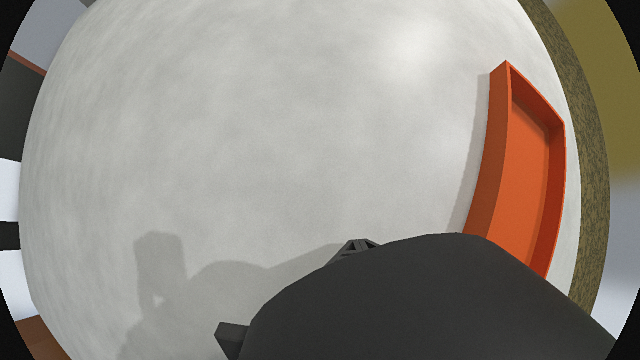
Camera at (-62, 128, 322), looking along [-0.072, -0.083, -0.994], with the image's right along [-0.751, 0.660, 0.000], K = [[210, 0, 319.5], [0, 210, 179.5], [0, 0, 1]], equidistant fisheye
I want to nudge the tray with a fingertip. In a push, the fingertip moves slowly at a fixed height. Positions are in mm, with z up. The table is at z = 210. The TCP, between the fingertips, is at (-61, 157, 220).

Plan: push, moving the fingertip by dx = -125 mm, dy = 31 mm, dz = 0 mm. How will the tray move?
It slides, and turns clockwise by about 15° (seen from above).

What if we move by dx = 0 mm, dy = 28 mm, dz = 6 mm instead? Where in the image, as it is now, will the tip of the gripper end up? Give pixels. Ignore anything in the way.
(393, 287)

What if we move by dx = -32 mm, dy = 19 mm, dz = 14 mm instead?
(438, 233)

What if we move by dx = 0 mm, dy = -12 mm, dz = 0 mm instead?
(342, 231)
